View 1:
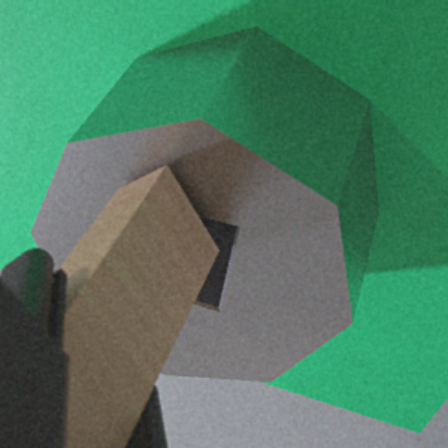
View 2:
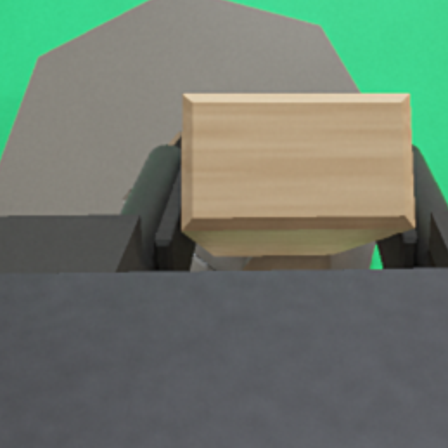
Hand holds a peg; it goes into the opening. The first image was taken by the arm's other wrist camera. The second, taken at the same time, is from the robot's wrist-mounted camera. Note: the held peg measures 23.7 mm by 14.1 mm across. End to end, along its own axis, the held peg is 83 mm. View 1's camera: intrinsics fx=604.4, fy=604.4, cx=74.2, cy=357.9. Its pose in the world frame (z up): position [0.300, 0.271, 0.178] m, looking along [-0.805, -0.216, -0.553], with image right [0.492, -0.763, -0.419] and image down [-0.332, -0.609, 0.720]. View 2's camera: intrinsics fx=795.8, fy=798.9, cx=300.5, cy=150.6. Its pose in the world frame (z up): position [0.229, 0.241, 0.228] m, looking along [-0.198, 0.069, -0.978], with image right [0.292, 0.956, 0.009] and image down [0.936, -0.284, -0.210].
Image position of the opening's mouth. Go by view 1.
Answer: [192, 262]
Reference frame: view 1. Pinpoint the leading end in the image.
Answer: [170, 217]
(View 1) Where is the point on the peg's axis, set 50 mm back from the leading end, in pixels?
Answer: [83, 361]
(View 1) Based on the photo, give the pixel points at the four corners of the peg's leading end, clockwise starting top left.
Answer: [126, 188], [167, 168], [213, 245], [173, 260]
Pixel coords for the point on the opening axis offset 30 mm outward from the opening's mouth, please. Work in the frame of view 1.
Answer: [150, 347]
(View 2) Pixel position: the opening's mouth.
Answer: [203, 207]
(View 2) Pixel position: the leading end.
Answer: [273, 220]
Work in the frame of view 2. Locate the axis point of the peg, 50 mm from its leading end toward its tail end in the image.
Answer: [284, 194]
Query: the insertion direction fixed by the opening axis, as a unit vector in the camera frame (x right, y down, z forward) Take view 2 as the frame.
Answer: [-0.01, 0.21, 0.98]
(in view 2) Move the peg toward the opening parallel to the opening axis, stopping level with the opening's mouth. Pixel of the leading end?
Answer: [273, 221]
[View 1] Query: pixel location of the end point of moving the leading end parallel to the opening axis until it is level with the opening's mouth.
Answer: [172, 213]
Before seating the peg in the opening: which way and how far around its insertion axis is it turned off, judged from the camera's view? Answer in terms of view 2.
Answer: counterclockwise 39°
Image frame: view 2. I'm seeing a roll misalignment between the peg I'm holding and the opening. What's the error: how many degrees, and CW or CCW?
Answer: 39° CCW
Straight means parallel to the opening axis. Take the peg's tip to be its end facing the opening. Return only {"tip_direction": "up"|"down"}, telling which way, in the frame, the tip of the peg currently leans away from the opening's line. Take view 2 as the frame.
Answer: {"tip_direction": "up"}
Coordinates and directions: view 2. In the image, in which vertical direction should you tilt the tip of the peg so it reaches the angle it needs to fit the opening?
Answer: Down
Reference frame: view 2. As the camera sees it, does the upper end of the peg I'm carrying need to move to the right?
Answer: No
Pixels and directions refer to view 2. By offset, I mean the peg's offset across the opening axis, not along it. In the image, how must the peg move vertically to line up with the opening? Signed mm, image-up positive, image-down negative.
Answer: +3.0 mm
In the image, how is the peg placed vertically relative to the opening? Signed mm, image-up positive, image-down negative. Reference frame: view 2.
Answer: -3.0 mm
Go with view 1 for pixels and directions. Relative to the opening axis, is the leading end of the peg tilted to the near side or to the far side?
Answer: far side
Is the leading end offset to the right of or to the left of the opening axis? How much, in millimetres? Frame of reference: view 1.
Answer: left, 9.8 mm
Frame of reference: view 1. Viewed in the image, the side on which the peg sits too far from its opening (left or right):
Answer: Left
